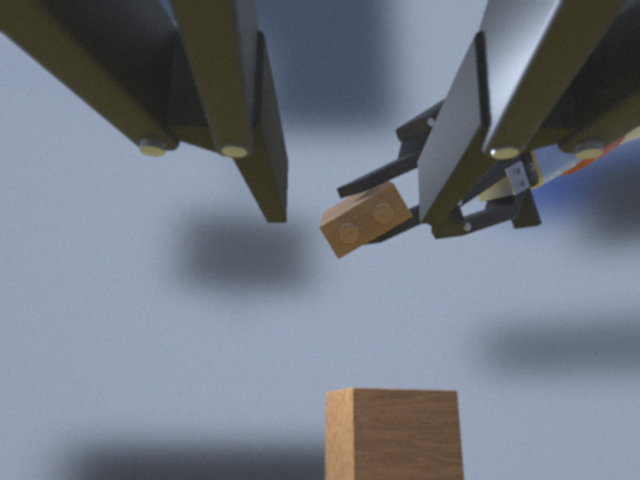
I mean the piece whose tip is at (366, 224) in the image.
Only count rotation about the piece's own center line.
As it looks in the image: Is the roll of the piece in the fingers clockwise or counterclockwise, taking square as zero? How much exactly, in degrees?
counterclockwise, 9.7°
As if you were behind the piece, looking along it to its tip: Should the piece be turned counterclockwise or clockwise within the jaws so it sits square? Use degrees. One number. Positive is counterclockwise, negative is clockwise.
9.7
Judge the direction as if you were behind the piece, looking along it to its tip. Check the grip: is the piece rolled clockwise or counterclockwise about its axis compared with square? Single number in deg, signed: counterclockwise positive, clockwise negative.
-9.7
